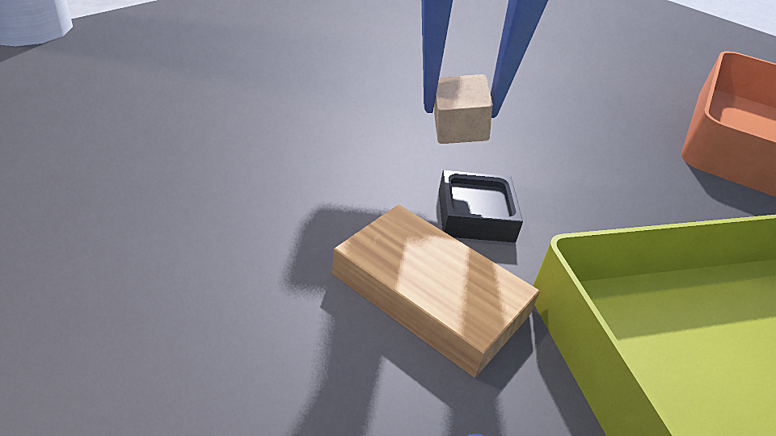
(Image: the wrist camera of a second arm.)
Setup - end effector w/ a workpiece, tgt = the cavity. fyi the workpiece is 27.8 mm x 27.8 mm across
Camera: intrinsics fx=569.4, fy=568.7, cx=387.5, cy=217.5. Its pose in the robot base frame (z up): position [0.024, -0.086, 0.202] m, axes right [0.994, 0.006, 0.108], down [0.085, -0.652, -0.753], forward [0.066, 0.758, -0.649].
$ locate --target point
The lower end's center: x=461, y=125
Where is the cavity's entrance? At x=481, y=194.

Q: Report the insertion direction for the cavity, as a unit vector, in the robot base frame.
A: [0.00, 0.00, -1.00]
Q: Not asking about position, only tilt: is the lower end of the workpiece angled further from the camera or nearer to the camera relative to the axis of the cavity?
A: Further
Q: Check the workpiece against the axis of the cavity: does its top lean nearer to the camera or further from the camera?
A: Nearer
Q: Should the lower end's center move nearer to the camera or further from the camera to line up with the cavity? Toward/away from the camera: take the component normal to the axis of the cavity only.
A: Nearer
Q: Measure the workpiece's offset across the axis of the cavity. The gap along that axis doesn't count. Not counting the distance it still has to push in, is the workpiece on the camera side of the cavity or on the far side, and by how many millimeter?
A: On the far side, 22.1 mm.
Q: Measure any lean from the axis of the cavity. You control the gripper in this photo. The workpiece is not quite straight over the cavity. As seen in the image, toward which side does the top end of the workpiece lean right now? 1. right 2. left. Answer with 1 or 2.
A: 2
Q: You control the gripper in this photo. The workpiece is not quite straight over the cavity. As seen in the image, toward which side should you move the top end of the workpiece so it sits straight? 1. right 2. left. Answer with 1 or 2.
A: 1
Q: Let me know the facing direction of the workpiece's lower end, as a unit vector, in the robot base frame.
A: [0.17, 0.14, -0.97]
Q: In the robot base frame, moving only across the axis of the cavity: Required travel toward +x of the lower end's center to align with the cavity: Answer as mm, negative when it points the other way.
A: 13.7
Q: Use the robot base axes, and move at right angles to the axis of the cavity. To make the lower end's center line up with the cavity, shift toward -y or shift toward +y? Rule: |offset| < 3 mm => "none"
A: -y
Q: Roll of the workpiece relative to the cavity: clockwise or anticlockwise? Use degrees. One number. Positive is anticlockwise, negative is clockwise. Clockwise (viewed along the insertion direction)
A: 2
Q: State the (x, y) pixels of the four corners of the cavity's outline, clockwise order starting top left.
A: x=450, y=174, x=505, y=179, x=514, y=215, x=455, y=210
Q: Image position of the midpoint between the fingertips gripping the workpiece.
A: x=459, y=113
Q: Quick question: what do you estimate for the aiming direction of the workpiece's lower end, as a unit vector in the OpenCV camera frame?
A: [0.07, 0.66, 0.75]
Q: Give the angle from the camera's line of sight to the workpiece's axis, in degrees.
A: 50 degrees
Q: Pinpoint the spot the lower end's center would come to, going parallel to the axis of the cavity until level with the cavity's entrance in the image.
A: x=452, y=164
